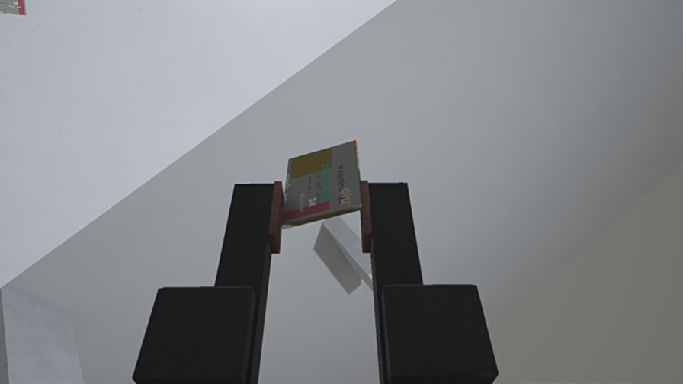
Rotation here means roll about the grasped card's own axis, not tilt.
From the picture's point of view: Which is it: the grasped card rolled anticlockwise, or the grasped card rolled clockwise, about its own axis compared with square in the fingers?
Anticlockwise
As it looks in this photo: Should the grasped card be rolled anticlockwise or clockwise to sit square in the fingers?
Clockwise
